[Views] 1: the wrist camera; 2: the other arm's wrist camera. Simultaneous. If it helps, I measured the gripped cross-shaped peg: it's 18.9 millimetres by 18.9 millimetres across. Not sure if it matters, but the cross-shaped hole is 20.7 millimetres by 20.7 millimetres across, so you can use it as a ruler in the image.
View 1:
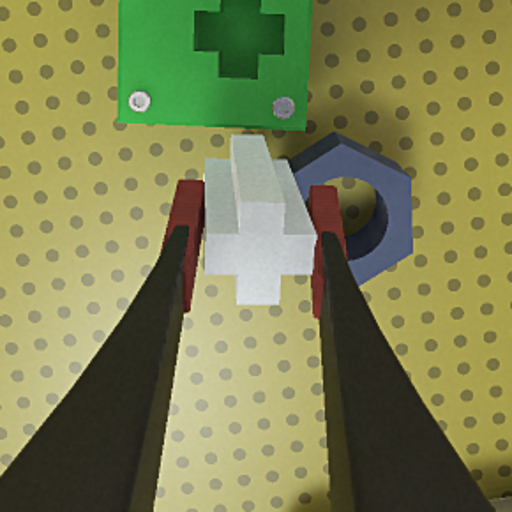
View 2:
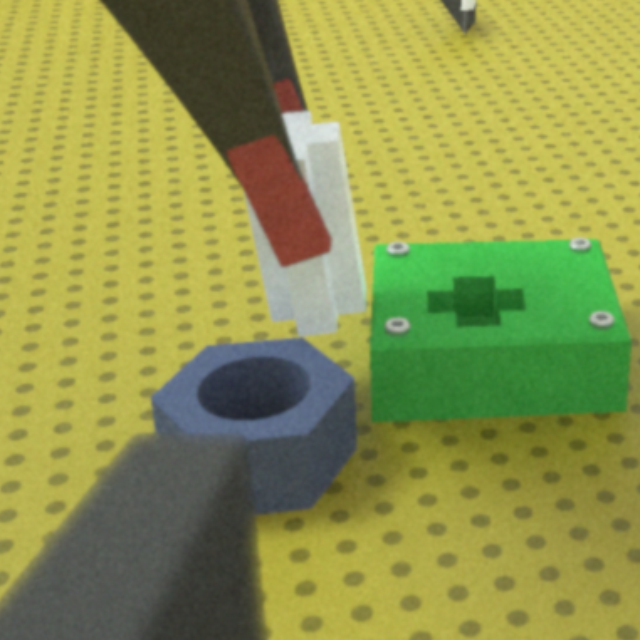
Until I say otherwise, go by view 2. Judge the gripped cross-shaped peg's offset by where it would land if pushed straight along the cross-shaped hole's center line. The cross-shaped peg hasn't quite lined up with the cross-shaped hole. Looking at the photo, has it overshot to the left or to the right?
It has overshot to the left.

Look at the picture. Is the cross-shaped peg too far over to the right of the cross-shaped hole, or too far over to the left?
left

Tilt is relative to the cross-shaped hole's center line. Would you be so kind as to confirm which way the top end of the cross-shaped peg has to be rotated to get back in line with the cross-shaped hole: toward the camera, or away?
Away

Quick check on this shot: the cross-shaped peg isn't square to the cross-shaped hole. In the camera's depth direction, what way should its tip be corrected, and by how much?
Toward the camera, 6°

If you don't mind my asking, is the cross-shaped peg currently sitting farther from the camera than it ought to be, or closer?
closer

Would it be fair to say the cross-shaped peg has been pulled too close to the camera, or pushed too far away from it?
pulled

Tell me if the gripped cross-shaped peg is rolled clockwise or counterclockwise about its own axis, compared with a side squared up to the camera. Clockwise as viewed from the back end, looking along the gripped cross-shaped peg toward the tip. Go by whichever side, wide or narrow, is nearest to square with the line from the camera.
clockwise

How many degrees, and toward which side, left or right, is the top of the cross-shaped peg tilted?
6 degrees, left

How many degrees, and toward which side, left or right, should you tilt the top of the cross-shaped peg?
6 degrees, right

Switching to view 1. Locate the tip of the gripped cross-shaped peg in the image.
(245, 174)

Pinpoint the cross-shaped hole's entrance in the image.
(239, 32)

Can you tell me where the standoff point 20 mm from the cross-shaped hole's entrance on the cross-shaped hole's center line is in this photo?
(235, 35)

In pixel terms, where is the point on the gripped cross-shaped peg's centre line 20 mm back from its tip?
(251, 208)

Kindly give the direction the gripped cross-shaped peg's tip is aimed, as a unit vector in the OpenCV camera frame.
[-0.09, -0.24, 0.97]

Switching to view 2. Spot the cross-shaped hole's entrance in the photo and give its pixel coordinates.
(476, 300)

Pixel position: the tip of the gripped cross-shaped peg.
(320, 305)

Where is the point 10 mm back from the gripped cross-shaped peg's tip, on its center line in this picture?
(312, 266)

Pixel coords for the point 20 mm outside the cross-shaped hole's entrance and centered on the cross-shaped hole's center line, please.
(477, 216)

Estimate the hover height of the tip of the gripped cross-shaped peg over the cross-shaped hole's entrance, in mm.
1

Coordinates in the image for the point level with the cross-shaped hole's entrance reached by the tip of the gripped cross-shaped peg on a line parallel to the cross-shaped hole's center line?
(320, 311)

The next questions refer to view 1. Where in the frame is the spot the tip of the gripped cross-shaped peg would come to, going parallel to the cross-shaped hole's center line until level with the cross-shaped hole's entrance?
(245, 172)
